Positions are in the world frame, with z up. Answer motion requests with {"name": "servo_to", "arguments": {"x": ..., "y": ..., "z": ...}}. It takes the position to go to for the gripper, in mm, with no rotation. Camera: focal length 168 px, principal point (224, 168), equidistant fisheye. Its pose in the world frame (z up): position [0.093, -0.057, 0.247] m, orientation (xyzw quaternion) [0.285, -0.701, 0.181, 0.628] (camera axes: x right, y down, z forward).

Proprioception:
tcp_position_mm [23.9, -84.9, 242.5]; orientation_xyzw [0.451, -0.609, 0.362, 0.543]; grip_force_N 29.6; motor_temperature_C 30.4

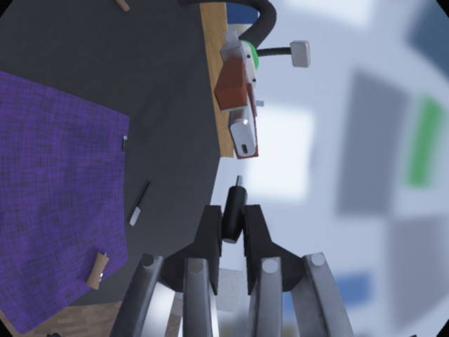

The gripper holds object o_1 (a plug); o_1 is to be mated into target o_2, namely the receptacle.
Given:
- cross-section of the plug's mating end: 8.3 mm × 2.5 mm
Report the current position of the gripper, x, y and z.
[23.9, -84.9, 242.5]
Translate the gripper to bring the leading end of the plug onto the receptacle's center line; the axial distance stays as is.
{"name": "servo_to", "arguments": {"x": 16.6, "y": -85.1, "z": 244.5}}
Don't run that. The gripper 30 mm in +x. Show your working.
Now at [23.9, -84.9, 242.5]
Move by [30.0, 0.0, 0.0]
x: 23.9 + 30.0 = 53.9
y: -84.9 + 0.0 = -84.9
z: 242.5 + 0.0 = 242.5
Answer: {"name": "servo_to", "arguments": {"x": 53.9, "y": -84.9, "z": 242.5}}
